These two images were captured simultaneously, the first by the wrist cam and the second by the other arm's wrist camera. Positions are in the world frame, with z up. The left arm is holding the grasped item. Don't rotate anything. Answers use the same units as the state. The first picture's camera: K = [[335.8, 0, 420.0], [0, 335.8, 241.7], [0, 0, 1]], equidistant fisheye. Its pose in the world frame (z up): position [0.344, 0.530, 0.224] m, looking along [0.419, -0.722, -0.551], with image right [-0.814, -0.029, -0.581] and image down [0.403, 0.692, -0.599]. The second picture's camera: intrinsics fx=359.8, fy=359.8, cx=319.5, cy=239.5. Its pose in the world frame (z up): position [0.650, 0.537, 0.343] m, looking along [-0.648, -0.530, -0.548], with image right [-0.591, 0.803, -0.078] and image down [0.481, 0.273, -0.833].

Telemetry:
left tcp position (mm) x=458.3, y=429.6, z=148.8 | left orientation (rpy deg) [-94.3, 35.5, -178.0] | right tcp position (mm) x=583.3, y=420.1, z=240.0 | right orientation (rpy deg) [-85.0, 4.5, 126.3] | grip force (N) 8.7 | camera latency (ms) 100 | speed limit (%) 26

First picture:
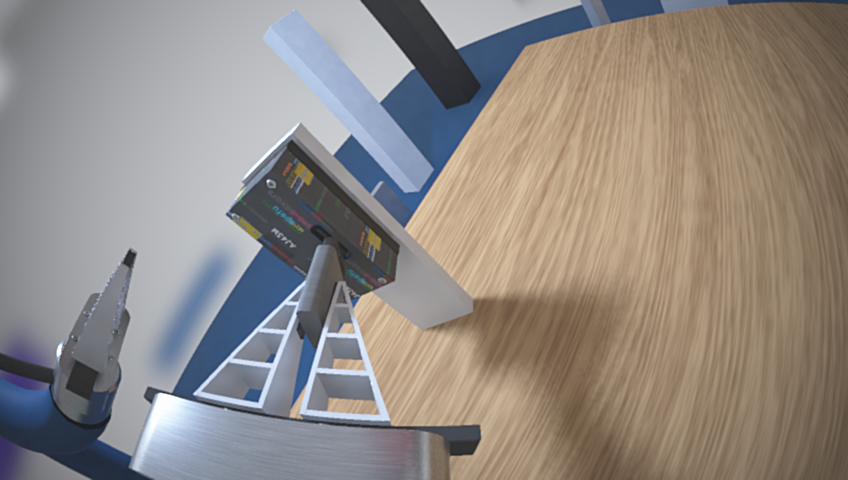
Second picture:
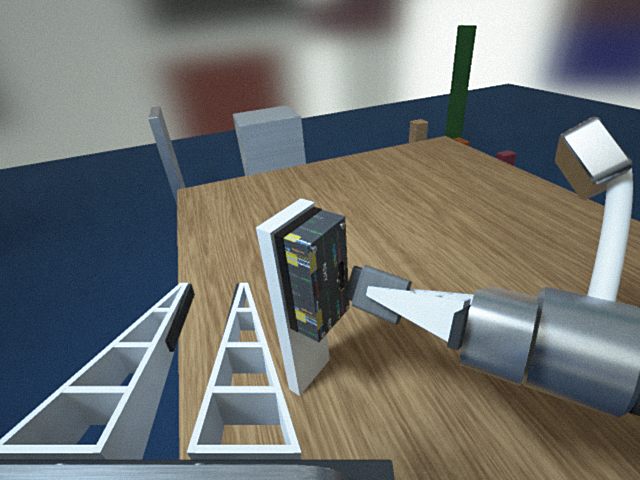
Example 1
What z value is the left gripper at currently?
148.8
